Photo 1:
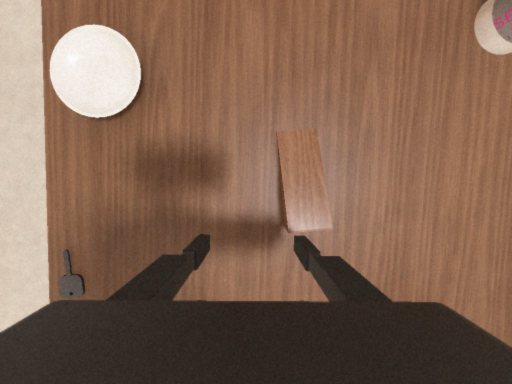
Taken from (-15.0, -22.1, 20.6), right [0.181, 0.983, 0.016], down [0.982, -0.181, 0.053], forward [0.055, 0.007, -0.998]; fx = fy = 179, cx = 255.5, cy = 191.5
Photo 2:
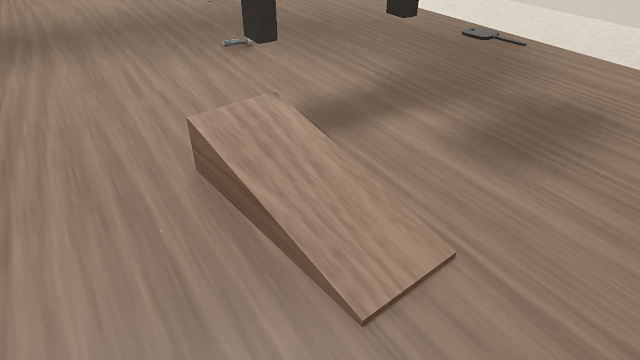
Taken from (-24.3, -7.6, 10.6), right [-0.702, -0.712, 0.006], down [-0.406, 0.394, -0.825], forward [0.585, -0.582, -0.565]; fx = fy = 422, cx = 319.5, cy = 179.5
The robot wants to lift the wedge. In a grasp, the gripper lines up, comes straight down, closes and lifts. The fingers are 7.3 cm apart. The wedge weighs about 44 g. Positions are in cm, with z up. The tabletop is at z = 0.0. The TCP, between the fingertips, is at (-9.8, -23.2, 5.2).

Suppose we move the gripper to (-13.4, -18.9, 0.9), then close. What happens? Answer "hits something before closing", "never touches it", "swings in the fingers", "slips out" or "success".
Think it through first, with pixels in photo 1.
Open fingertips: (251, 190) and (317, 191)
Their height above the table: 0.9 cm
Way in: a finger hits the wedge at (327, 198).
Answer: hits something before closing

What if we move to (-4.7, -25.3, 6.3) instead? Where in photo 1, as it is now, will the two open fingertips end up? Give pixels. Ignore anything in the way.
(194, 311) and (282, 311)

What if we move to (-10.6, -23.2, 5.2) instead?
(208, 233) and (292, 234)

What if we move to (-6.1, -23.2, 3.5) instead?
(221, 273) and (296, 273)
